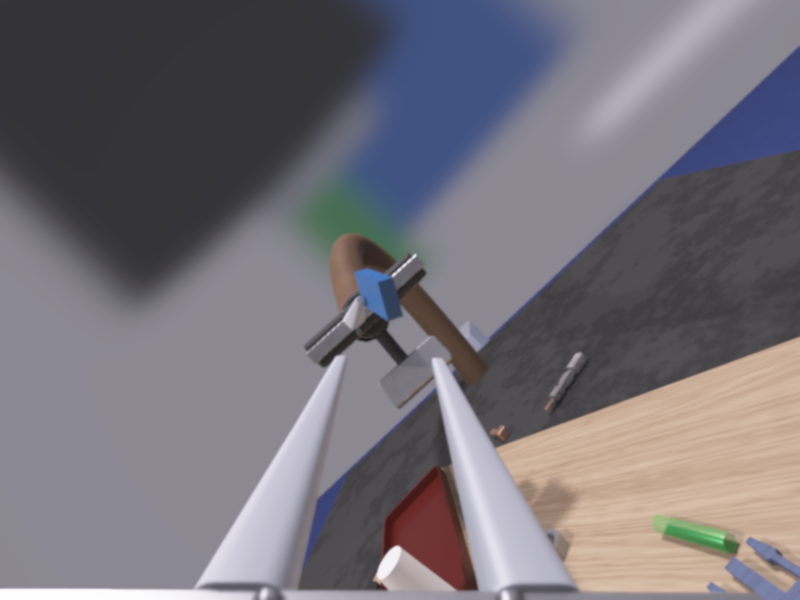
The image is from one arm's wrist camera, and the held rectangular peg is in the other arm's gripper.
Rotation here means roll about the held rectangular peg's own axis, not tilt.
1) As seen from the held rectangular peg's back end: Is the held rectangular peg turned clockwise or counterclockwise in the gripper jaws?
Counterclockwise

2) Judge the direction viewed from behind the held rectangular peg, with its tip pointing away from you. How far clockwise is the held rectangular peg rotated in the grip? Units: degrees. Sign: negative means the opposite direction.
-24
